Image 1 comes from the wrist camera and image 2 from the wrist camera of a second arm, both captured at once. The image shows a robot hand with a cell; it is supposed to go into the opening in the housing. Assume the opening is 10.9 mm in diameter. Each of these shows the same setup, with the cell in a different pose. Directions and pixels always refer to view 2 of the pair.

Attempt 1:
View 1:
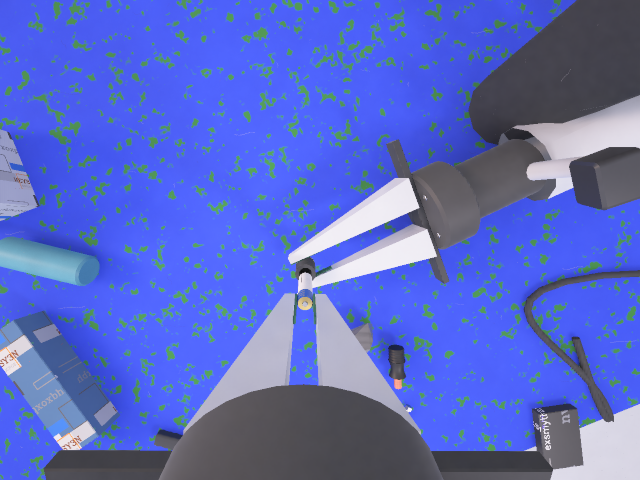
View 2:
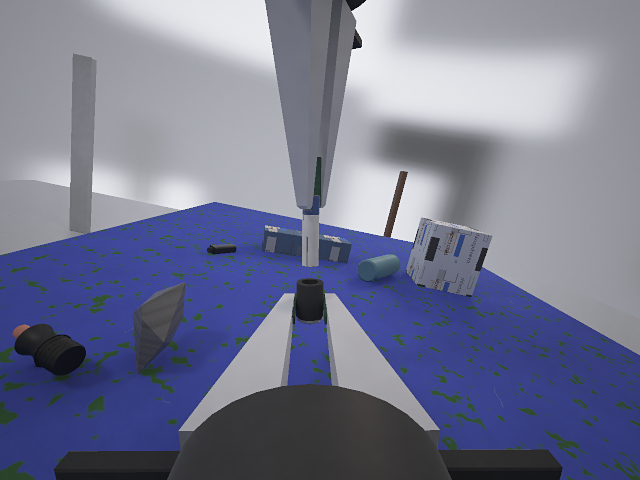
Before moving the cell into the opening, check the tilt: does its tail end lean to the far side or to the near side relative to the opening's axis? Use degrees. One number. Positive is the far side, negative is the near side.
0
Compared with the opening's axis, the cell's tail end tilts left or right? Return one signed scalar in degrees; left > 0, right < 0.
0
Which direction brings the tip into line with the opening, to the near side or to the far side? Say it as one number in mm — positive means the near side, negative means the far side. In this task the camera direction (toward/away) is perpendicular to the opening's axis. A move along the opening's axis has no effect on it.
0
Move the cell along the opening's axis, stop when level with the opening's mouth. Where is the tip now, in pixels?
(309,281)

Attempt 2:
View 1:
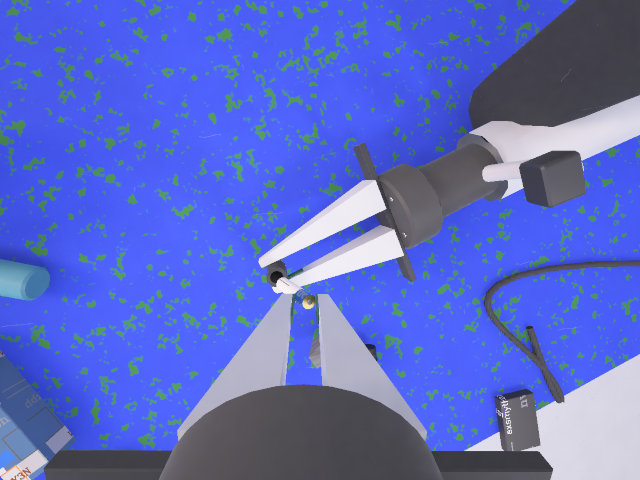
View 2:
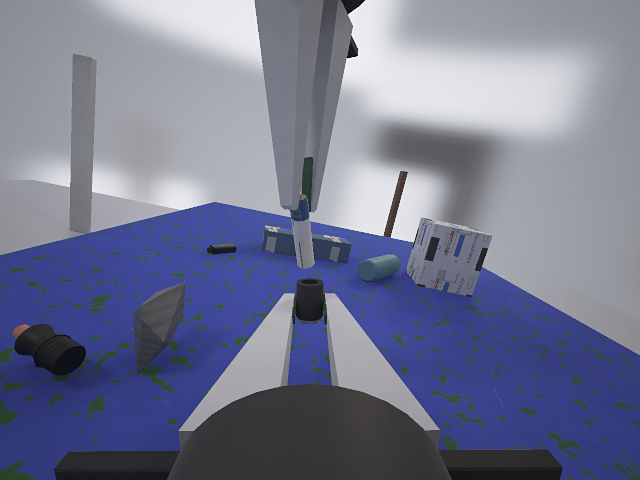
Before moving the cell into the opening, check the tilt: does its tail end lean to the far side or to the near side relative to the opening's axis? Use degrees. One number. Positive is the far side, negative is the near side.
-21
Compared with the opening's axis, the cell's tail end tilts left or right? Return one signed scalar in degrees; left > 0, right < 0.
6
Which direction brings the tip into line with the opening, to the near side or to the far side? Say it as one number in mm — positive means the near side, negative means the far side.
-4
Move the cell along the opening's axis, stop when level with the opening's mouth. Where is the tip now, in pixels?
(305,283)
